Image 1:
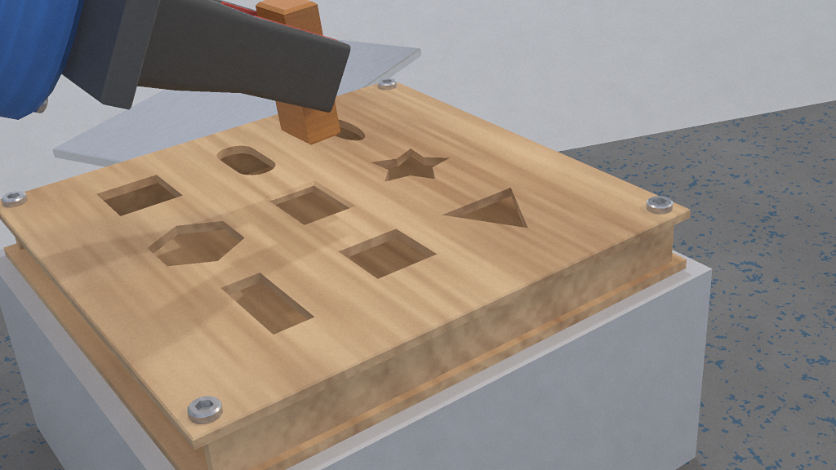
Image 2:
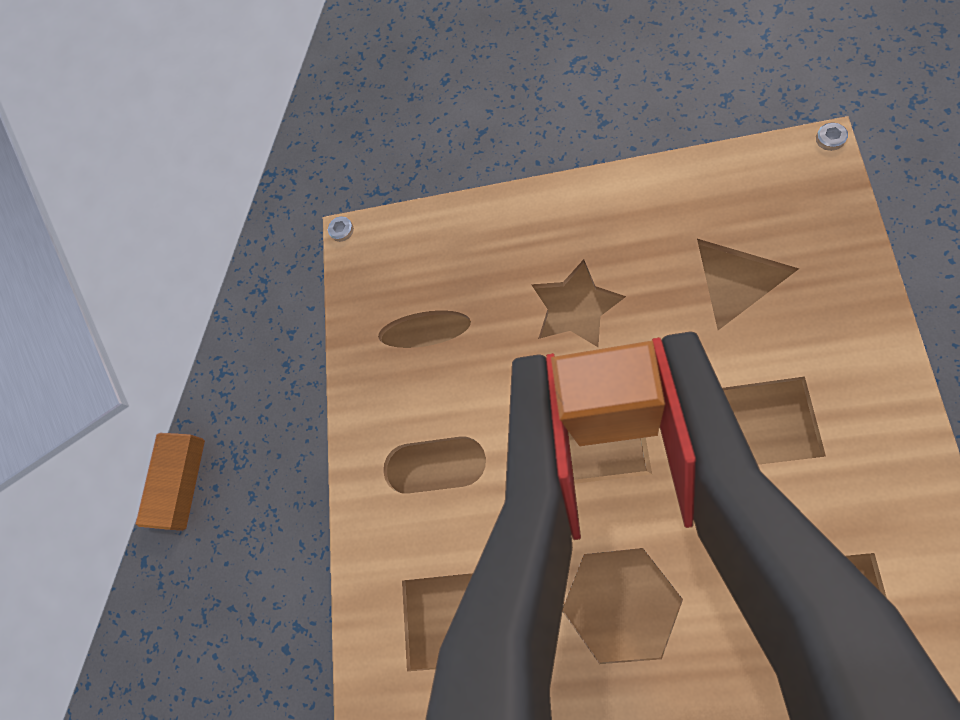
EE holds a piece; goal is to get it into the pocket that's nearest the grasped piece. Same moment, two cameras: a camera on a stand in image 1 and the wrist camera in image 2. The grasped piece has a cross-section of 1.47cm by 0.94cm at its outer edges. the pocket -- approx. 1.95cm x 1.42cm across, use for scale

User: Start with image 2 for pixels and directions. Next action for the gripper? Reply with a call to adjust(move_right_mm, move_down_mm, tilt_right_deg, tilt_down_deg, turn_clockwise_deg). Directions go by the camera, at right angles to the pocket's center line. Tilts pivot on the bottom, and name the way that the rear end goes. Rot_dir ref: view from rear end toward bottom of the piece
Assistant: adjust(-3.8, 1.3, 2, -3, 0)
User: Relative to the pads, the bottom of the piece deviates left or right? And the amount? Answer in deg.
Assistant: 3 degrees right
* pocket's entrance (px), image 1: (309, 201)
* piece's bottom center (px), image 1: (311, 133)
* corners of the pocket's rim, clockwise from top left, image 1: (269, 198), (313, 182), (350, 205), (305, 222)
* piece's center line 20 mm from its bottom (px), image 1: (296, 60)
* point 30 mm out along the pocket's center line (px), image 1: (296, 98)
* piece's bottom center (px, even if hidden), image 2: (614, 417)
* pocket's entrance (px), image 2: (596, 443)
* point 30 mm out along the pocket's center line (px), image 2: (593, 414)
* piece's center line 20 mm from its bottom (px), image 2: (610, 398)
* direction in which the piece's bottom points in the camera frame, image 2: [0.23, 0.24, 0.94]
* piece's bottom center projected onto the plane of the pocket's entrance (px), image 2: (613, 437)
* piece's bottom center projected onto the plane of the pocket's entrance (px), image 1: (319, 205)
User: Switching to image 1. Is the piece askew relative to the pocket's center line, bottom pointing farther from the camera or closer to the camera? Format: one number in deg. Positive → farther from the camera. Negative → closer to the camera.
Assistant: -1
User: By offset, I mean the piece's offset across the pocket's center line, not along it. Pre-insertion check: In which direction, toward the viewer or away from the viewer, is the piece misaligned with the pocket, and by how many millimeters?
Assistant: Toward the viewer, 3.1 mm
